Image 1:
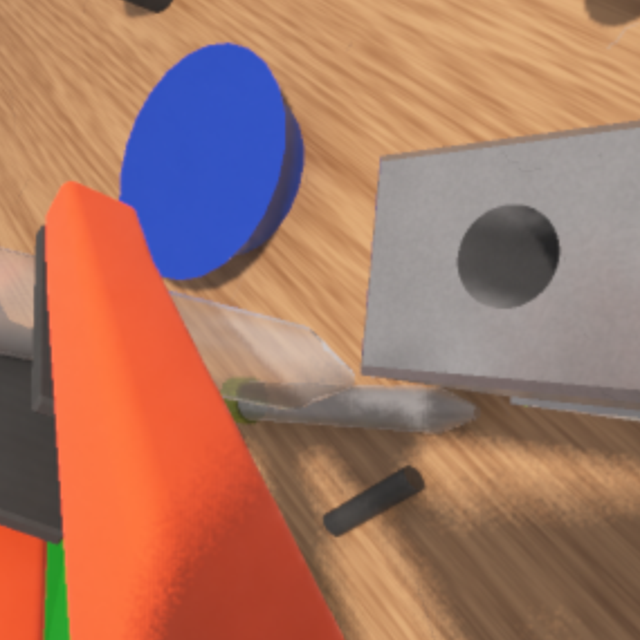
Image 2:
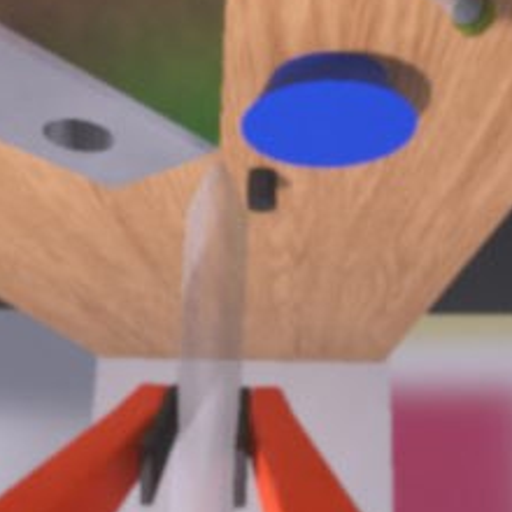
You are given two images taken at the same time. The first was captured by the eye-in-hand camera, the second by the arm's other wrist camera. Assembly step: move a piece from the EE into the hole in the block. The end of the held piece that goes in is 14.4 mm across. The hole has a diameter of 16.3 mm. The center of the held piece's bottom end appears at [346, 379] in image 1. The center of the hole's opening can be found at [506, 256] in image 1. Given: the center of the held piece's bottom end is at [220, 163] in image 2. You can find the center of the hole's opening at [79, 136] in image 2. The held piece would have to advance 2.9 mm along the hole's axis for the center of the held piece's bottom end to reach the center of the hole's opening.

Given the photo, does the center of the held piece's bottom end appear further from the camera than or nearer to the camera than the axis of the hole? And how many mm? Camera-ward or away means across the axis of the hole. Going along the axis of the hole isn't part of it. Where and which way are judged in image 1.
21.8 mm further

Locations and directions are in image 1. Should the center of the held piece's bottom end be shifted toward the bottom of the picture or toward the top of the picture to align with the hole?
Up

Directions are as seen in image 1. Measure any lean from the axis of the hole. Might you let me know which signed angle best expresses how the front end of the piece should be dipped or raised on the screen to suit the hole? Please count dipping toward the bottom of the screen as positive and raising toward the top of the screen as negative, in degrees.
-3.1°

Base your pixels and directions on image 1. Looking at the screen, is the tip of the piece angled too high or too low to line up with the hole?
Too low

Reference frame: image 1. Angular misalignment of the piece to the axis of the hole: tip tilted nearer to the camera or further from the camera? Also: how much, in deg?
4.0° nearer

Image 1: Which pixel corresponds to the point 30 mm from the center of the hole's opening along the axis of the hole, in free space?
[380, 220]

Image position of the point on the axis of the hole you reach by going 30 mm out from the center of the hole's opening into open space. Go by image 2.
[67, 260]

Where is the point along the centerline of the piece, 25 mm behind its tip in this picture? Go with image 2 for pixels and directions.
[215, 265]

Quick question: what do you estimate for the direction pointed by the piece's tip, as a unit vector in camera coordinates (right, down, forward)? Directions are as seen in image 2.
[0.04, -0.99, 0.15]

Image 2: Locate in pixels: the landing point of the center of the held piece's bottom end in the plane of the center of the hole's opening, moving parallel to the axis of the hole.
[220, 152]

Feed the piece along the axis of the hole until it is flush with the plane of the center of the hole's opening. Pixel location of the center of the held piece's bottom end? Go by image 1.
[357, 381]

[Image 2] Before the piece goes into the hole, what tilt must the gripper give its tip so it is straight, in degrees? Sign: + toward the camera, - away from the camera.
-5.1°

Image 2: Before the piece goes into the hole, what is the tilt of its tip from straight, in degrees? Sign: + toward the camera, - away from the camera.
+5.1°
